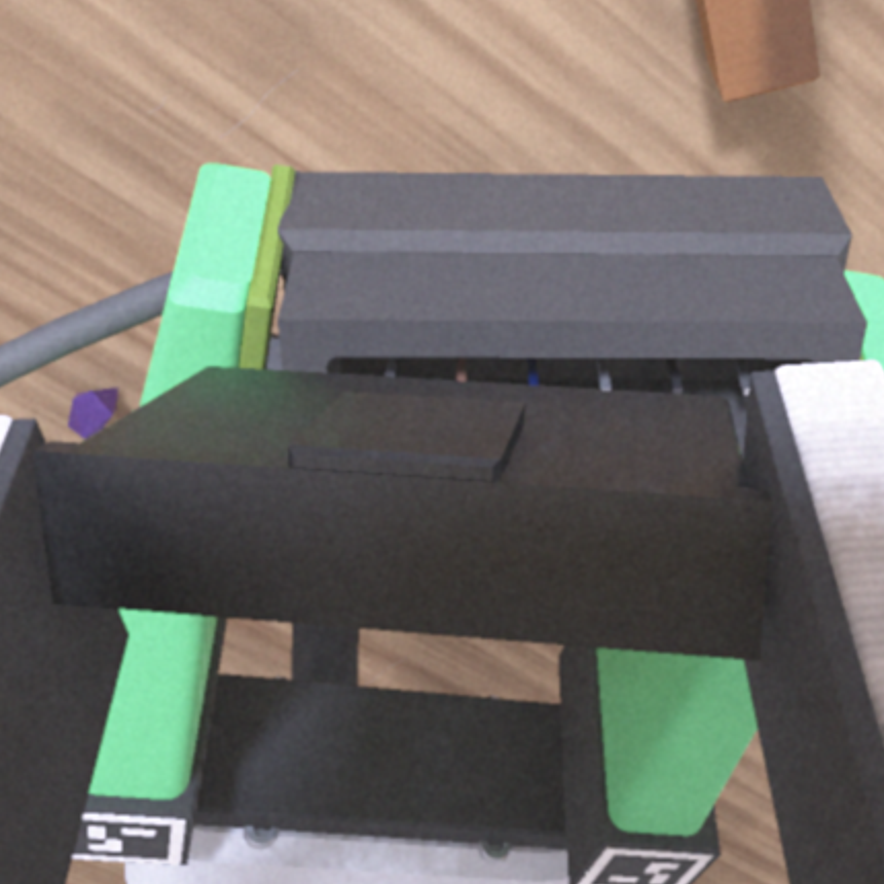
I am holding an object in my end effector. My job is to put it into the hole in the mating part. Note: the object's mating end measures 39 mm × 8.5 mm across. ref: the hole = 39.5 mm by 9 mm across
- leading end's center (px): [459, 436]
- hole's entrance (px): [571, 402]
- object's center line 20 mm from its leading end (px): [402, 533]
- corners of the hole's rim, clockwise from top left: [325, 356], [817, 358], [801, 445], [332, 444]
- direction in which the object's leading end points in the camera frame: [0.10, -0.18, 0.98]
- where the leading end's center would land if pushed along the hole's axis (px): [460, 362]

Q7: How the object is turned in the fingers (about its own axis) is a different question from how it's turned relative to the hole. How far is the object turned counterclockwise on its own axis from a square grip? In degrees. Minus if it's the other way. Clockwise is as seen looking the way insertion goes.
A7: -6

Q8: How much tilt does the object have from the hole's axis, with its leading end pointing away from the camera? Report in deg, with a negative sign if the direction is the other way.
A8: 23

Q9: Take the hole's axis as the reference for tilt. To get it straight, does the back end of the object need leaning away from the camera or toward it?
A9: Away from the camera

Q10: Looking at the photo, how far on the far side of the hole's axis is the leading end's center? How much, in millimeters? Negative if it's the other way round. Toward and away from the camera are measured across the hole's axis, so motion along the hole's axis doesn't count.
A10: -4.4

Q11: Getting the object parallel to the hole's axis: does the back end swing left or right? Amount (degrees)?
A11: right, 7°

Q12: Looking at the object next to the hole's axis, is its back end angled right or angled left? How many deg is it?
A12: left, 7°
